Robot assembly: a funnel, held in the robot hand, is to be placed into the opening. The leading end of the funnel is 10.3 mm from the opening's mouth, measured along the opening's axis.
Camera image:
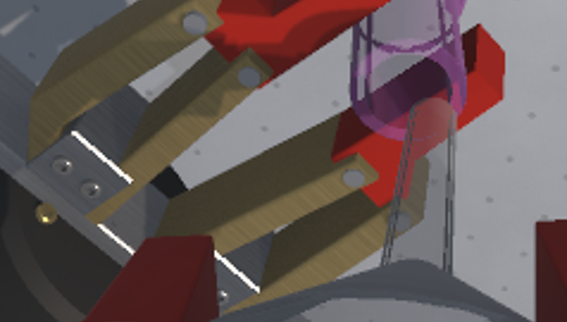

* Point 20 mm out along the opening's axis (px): (410, 153)
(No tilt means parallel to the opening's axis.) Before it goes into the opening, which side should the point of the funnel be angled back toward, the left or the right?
It should be angled back toward the left.
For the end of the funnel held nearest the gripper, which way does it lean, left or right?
left
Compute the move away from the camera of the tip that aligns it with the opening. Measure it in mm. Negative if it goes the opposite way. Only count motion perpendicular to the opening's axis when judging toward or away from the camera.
0.7
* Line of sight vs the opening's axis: 30 degrees
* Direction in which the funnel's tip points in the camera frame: [0.09, -0.49, 0.87]
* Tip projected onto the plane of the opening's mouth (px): (430, 87)
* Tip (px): (432, 117)
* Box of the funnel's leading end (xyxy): [409, 97, 456, 137]
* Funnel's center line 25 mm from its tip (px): (423, 202)
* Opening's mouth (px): (408, 92)
